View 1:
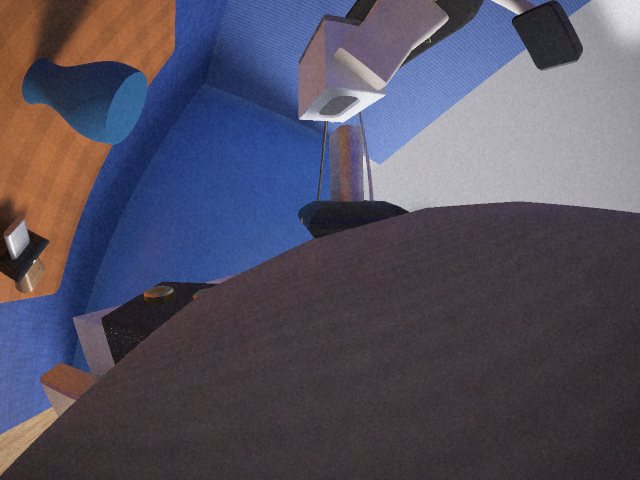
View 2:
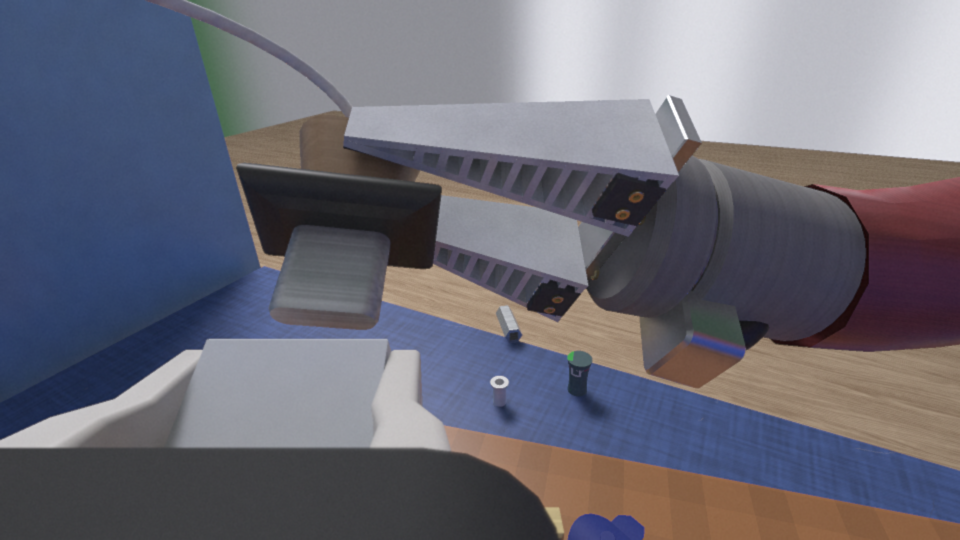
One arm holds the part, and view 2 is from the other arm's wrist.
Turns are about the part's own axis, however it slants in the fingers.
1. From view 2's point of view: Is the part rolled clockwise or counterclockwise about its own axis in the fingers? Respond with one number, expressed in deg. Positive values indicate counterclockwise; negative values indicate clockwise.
+8

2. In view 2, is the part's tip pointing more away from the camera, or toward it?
toward

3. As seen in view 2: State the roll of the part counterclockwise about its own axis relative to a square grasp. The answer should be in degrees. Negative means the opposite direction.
+8

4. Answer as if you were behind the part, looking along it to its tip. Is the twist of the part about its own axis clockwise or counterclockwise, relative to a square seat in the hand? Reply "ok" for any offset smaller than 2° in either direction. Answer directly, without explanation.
clockwise
